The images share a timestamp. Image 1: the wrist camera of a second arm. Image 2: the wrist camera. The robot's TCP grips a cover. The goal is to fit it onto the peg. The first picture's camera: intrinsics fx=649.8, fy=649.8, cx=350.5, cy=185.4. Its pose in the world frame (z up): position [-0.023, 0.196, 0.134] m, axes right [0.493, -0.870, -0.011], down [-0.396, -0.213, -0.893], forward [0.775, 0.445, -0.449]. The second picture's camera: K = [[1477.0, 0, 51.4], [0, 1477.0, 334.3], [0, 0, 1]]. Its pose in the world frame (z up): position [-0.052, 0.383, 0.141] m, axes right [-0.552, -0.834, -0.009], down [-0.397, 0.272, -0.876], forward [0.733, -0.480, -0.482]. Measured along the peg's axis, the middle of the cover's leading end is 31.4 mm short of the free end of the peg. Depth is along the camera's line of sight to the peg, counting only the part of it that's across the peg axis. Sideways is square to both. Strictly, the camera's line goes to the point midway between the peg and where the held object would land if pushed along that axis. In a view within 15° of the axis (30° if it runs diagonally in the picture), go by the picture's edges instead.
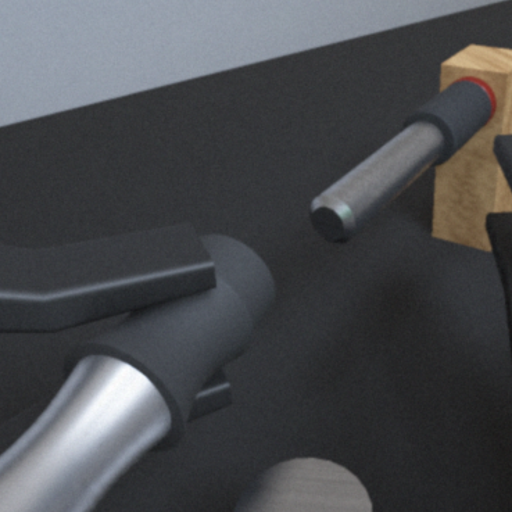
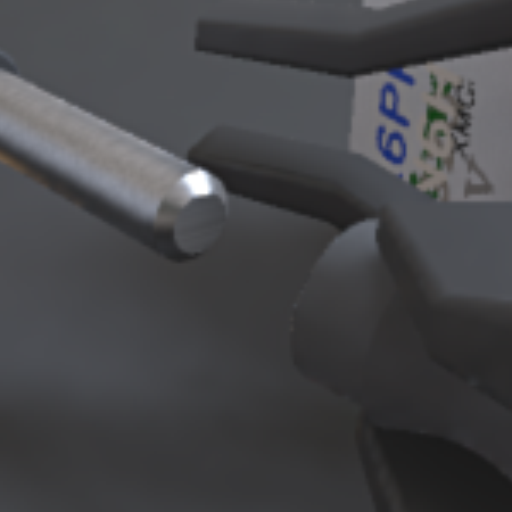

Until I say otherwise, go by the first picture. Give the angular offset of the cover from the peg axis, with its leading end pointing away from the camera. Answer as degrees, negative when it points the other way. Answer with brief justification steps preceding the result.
If it were straight, the cover would be seen about 52° from end-on
It's seen about 49° from end-on
Its tail end leans 52 - 49 = 3° toward the camera, so its leading end points away from the camera
Answer: 3
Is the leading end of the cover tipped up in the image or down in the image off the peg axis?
up
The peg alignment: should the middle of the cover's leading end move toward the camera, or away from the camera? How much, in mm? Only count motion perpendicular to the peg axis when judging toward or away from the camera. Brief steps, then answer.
The first picture: leading end at (229, 277), peg at (327, 223)
The second picture: leading end at (345, 300), peg at (200, 223)
Let g be the gap along the axis, d the offset away from the first picture's camera, and s the offset downward in the first picture
s ≈ -4.3 mm
In the first picture it looks 21.6 mm out along the axis: 0.68 g + 0.73 d + 0.02 s = 21.6
In the second picture it looks -0.2 mm across the axis (down is positive): 0.99 d + 0.15 s = -0.2
Solving: g = 31.4 mm, d = 0.4 mm
Answer: 0.4 mm toward
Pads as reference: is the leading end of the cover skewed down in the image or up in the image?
up
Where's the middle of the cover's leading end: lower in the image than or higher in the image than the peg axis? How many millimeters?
4.3 mm higher
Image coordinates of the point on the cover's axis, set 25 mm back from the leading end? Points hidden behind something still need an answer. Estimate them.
(152, 364)
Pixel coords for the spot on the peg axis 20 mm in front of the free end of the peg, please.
(278, 265)
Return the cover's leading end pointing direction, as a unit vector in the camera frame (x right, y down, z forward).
[0.36, -0.46, 0.81]
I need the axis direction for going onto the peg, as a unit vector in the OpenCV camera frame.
[0.49, -0.40, 0.77]
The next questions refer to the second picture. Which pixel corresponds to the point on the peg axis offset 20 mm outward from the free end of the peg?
(300, 277)
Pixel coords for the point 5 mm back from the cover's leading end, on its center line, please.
(380, 316)
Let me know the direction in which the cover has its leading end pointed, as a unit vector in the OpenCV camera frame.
[-0.67, -0.39, 0.63]
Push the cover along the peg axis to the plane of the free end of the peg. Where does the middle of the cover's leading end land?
(180, 210)
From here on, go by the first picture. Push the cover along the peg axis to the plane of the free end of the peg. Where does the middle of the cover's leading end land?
(315, 209)
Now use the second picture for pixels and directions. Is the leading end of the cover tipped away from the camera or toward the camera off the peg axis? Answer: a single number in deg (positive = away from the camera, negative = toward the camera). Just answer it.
-8
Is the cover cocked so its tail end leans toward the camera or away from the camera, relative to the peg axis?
away
